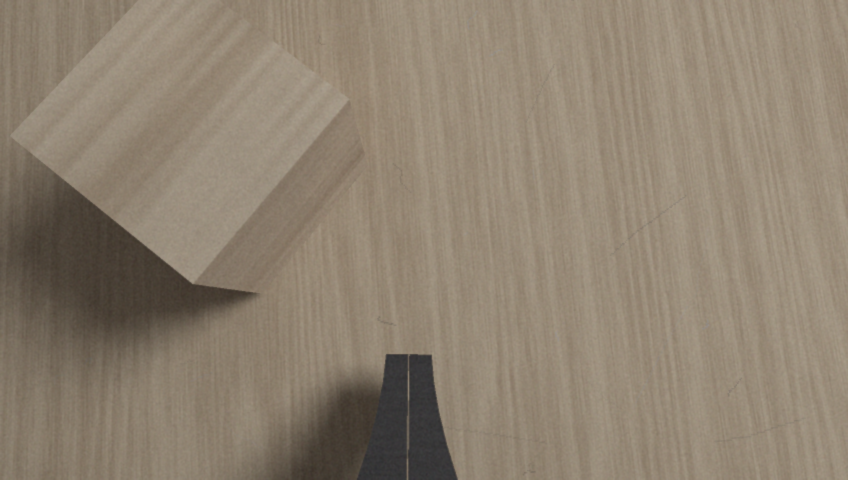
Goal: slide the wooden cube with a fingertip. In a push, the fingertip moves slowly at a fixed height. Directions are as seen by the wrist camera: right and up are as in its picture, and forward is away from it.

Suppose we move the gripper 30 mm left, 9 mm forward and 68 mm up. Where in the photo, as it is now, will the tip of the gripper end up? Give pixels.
[292, 96]

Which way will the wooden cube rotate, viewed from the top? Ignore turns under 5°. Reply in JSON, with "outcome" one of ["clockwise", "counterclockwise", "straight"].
{"outcome": "counterclockwise"}

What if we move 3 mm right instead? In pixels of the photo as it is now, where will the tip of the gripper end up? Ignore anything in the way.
[419, 369]
